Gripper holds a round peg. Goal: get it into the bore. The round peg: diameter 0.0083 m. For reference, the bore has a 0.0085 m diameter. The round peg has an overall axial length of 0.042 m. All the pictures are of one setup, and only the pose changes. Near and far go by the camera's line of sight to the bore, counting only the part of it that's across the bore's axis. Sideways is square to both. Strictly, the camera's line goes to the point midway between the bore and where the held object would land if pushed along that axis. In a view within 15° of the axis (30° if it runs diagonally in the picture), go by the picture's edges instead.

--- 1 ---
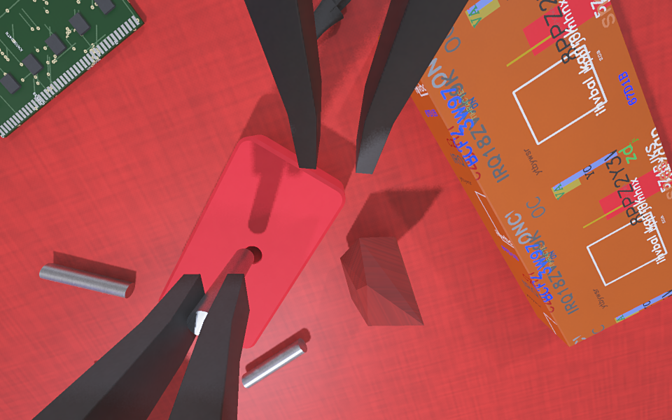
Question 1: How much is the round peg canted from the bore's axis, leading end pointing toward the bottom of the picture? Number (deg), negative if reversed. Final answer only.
0
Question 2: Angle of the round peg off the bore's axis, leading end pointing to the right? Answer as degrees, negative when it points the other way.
0
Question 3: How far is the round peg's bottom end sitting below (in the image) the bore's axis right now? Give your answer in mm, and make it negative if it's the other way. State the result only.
-3.9

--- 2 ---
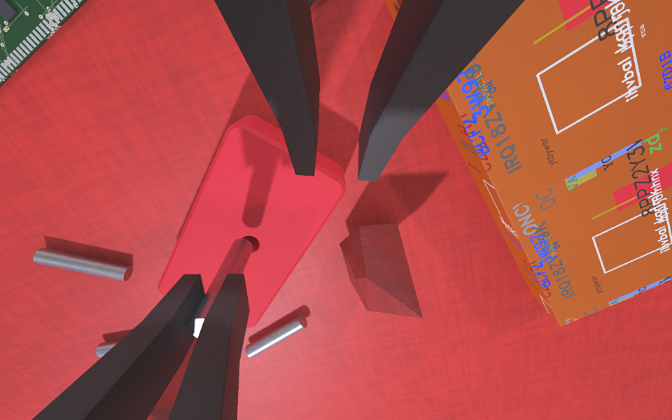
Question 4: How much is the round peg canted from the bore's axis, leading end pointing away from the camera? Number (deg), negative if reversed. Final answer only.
0
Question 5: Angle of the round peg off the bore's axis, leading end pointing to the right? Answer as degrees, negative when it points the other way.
0
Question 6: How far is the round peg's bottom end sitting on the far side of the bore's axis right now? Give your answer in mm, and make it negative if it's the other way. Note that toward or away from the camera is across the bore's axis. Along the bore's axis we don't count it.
-3.6

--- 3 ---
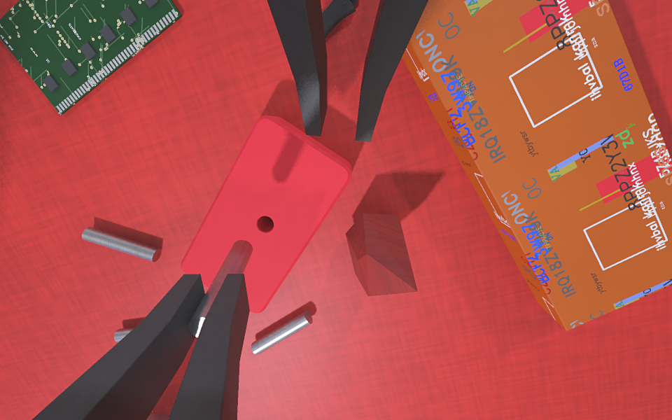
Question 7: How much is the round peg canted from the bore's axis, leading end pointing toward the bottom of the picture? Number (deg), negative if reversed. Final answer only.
-9
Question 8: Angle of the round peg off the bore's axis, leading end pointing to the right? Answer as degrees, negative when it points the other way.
-5
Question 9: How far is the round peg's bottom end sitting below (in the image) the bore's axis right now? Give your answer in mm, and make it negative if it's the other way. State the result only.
1.3

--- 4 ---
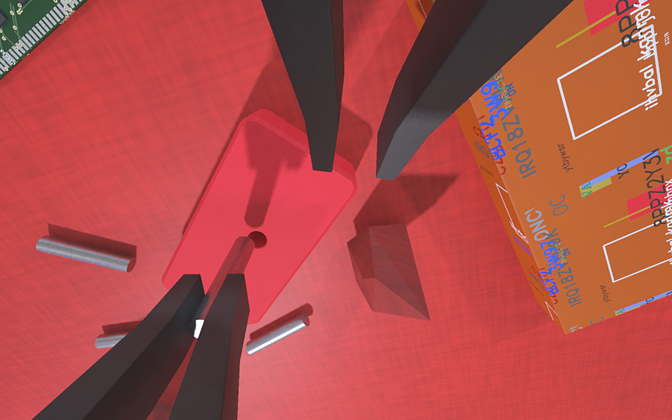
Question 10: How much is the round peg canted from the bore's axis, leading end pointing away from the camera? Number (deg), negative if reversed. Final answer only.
-2
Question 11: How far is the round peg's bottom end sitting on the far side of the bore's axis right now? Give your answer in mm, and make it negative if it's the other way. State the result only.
-1.1

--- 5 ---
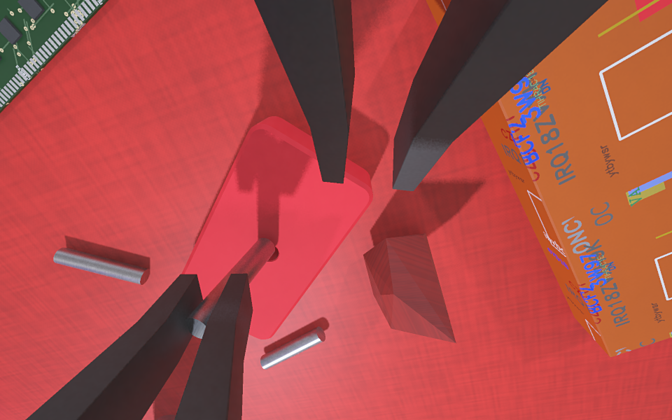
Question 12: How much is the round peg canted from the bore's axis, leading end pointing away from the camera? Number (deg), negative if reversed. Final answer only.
-8
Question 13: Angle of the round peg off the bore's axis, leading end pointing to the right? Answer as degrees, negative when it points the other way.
10
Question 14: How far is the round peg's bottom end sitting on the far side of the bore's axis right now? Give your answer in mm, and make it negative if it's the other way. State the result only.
-3.7
